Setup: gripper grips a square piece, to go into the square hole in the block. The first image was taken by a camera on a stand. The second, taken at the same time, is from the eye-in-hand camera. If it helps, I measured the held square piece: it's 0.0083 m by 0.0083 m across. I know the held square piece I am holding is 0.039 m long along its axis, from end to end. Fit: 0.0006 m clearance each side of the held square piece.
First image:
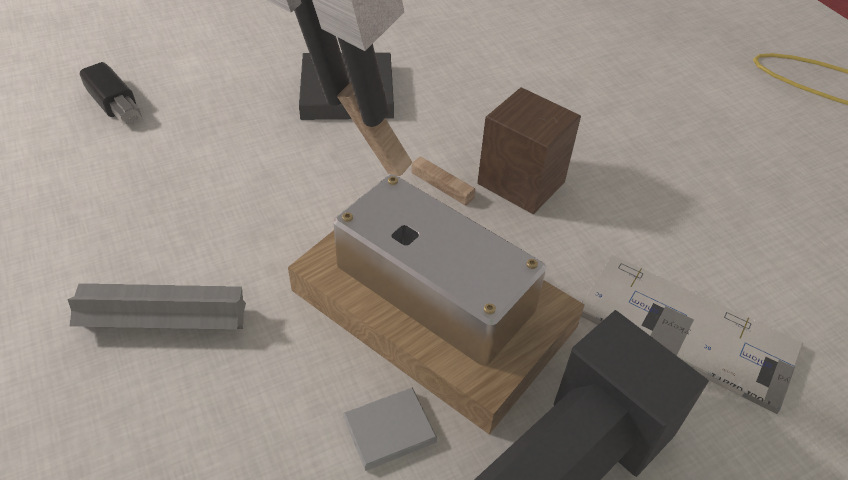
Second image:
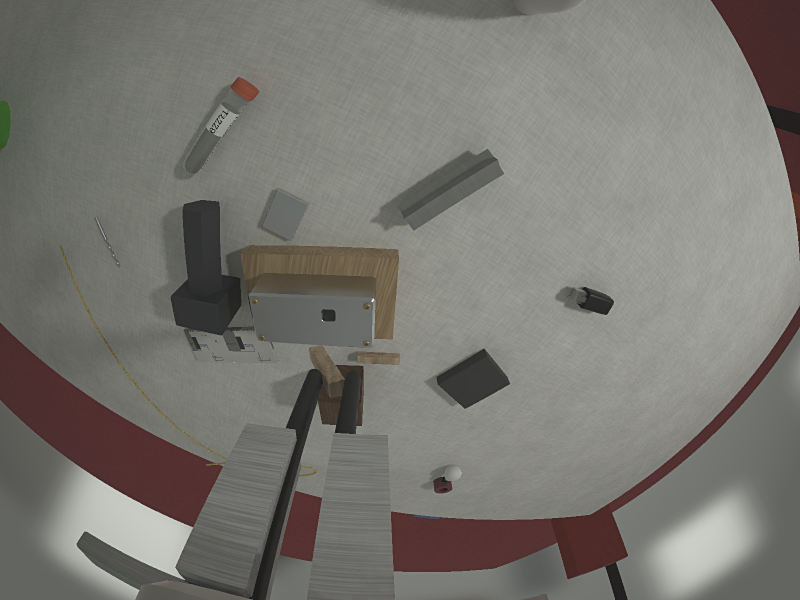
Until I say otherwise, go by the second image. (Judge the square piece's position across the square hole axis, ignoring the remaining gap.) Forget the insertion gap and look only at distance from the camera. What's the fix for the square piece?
Move it away from the camera.

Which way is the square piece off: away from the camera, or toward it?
toward

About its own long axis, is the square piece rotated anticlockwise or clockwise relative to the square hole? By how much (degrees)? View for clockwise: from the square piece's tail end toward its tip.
0 deg

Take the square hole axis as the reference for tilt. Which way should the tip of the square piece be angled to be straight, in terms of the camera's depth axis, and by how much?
Toward the camera, 21°

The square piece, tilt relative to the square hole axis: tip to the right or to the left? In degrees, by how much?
Left, 20 deg

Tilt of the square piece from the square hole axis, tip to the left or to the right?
Left
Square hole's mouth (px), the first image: (405, 234)
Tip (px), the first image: (400, 167)
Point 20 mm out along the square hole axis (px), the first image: (405, 201)
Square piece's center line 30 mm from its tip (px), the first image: (361, 107)
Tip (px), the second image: (316, 352)
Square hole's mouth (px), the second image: (328, 315)
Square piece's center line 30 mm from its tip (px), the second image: (332, 379)
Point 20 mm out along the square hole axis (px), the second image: (323, 334)
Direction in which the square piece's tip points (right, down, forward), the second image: [-0.46, -0.27, 0.84]
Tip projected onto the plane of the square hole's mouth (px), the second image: (327, 310)
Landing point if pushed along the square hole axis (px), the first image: (399, 240)

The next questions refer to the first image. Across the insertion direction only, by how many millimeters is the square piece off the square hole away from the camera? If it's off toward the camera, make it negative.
-3 mm

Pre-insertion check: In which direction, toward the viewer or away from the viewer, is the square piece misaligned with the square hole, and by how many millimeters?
Toward the viewer, 3 mm
